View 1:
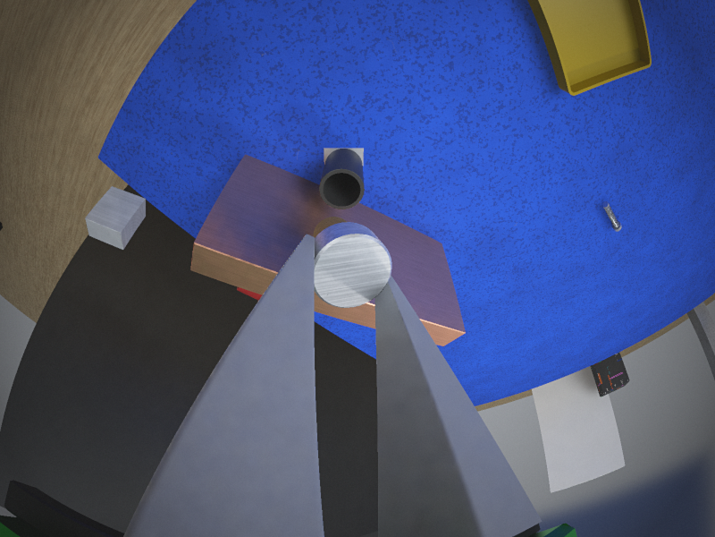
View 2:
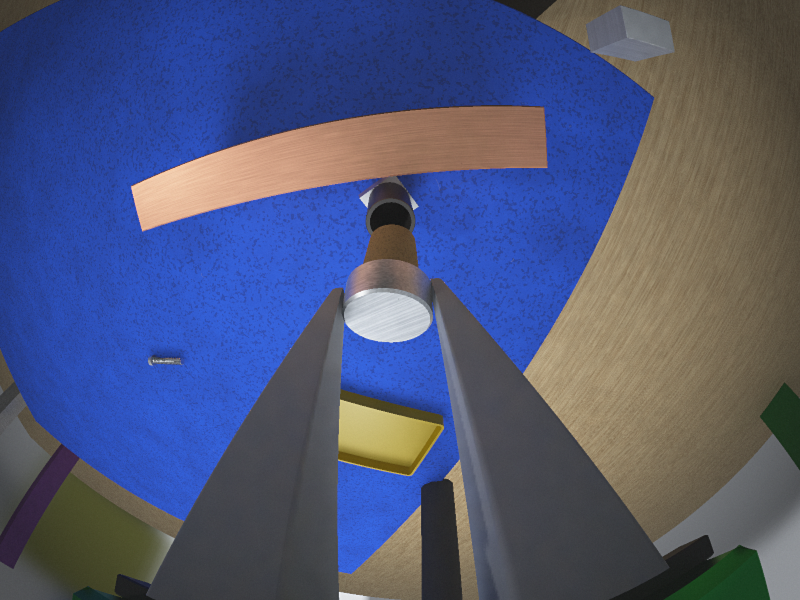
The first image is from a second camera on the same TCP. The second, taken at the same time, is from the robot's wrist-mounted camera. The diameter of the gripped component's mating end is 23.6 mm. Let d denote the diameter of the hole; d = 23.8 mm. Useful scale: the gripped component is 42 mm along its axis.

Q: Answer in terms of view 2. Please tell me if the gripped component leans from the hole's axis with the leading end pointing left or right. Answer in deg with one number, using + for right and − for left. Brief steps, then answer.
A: Leading end at (392, 242)
30 mm back along its center line: (388, 294)
If it were straight, that would be at (394, 274)
The difference has a component of 7.9 px left
At about 2.7 px/mm, that's 7.9 / 2.7 = 2.9 mm
Its tail end leans asin(2.9 / 30) = 6° that way, so its leading end points right
So: +6
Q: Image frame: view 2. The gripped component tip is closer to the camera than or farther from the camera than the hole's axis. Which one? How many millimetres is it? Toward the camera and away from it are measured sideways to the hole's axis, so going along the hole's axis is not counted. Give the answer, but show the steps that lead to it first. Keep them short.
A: View 2: leading end at (392, 242), hole at (390, 222)
View 1: leading end at (332, 235), hole at (341, 190)
Let g be the gap along the axis, d the offset away from view 2's camera, and s the offset to the right in view 2
s ≈ 0.3 mm
In view 2 it looks 9.1 mm out along the axis: 0.33 g + 0.94 d = 9.1
In view 1 it looks 23.4 mm out along the axis: 0.43 g - 0.8 d - 0.42 s = 23.4
Solving: g = 44.0 mm, d = -5.8 mm
So: closer, 5.8 mm
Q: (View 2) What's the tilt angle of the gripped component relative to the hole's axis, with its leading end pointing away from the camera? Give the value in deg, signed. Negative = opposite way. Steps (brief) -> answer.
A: Leading end at (392, 242)
30 mm back along its center line: (388, 294)
If it were straight, that would be at (394, 274)
The difference has a component of 22.0 px farther from the camera
At about 2.33 px/mm, that's 22.0 / 2.33 = 9.4 mm
Its tail end leans asin(9.4 / 30) = 18° that way, so its leading end points closer to the camera
So: -18
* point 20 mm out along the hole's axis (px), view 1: (340, 205)
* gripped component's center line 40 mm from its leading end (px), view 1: (352, 272)
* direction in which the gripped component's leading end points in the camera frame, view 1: [-0.27, -0.46, 0.85]
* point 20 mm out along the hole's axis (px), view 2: (391, 234)
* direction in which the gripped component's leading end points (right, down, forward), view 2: [0.03, -0.78, 0.62]
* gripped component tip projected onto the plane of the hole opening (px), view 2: (390, 212)
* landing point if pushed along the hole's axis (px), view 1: (336, 196)
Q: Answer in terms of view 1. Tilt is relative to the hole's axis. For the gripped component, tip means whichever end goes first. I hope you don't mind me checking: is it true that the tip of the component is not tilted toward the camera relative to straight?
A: Yes
